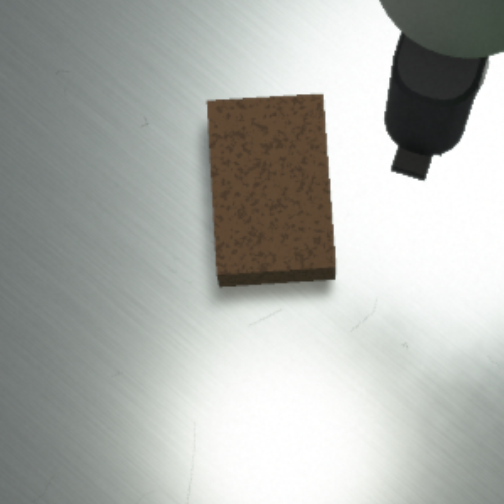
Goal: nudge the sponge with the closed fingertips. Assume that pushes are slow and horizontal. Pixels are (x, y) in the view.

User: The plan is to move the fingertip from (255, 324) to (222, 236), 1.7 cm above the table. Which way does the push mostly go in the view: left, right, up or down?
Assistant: up

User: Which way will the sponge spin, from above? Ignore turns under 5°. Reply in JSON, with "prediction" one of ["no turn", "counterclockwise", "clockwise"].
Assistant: {"prediction": "clockwise"}
